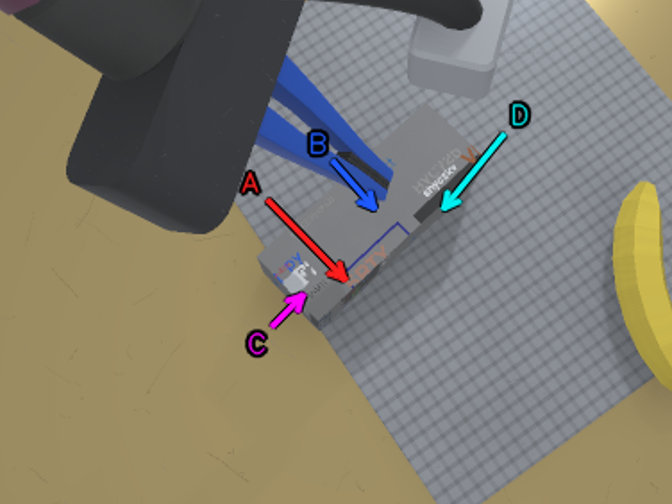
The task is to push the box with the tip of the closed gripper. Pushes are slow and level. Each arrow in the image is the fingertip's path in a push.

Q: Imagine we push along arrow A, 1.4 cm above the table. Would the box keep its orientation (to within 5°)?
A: No.
